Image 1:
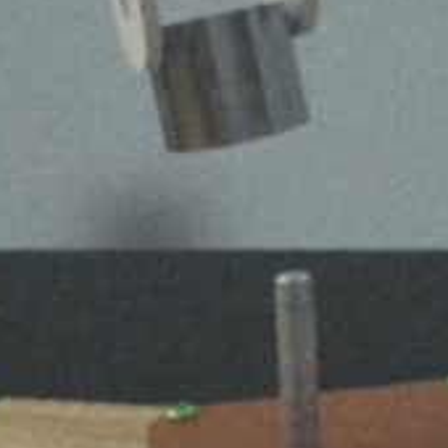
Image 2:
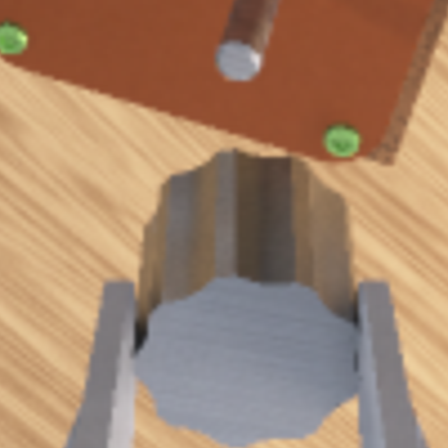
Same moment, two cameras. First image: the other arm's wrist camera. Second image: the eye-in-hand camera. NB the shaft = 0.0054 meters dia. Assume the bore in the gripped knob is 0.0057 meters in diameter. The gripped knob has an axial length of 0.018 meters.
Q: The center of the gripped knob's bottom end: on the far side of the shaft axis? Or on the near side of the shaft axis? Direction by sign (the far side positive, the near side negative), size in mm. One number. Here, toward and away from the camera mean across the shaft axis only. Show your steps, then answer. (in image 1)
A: Image 1: leading end at (240, 135), shaft at (293, 274)
Image 2: leading end at (248, 230), shaft at (236, 64)
Let g be the gap along the axis, d the offset away from image 1's camera, and s the offset to the right in image 1
s ≈ -6.7 mm
In image 1 it looks 20.5 mm out along the axis: 0.98 g + 0.18 d = 20.5
In image 2 it looks 15.8 mm out along the axis: 0.61 g + 0.79 d - 0.07 s = 15.8
Solving: g = 20.2 mm, d = 3.8 mm
=> +3.8
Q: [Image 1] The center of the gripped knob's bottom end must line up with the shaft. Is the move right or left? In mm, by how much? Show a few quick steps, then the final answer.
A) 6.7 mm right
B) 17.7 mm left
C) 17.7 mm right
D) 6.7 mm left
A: Leading end at (240, 135), shaft at (293, 274)
Gap along the axis ≈ 20.1 mm
Pushed straight on, it lands at (247, 272)
Its miss has a component of 46.1 px left
Scale that way ≈ 6.9 px/mm
Offset = 46.1 / 6.9 = 6.7 mm
=> A
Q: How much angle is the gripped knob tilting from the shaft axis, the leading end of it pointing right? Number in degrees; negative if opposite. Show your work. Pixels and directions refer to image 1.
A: Leading end at (240, 135)
10 mm back along its center line: (225, 69)
If it were straight, that would be at (236, 68)
The difference has a component of 11.2 px left
At about 6.76 px/mm, that's 11.2 / 6.76 = 1.7 mm
Its rear end leans asin(1.7 / 10) = 10° that way, so its leading end points right
=> +10
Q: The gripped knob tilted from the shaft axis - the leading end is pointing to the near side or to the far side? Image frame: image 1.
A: Far side
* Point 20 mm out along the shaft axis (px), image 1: (286, 135)
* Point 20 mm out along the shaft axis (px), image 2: (201, 178)
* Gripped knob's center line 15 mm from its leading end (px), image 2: (248, 338)
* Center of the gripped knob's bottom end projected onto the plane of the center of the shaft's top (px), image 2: (278, 111)
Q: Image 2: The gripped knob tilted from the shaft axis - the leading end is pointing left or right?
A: Left
